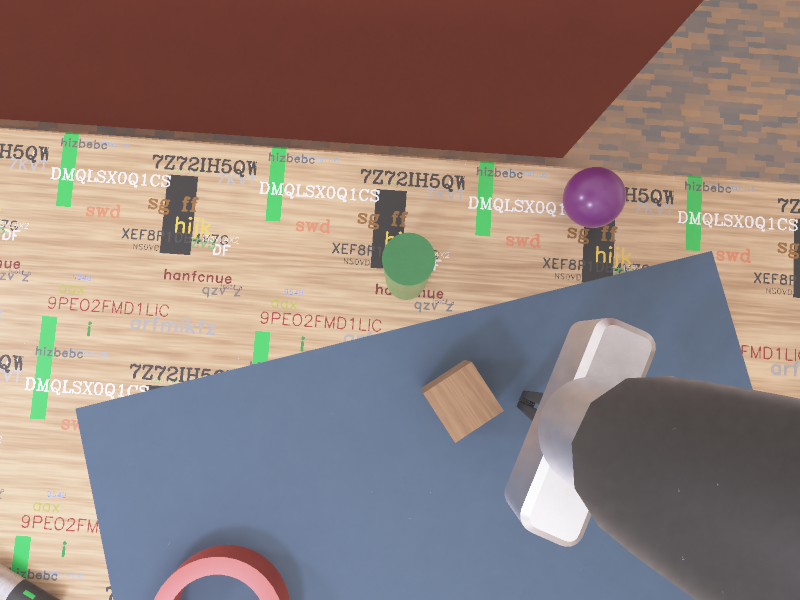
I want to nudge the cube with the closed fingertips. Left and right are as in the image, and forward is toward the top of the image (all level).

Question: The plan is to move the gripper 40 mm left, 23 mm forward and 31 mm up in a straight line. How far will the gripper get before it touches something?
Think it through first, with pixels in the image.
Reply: Path of the gripper's tip: (522, 399) to (478, 372)
Height above the table: 4 mm to 35 mm
After 34 mm, a finger hits the cube at (492, 393).
Answer: About 34 mm
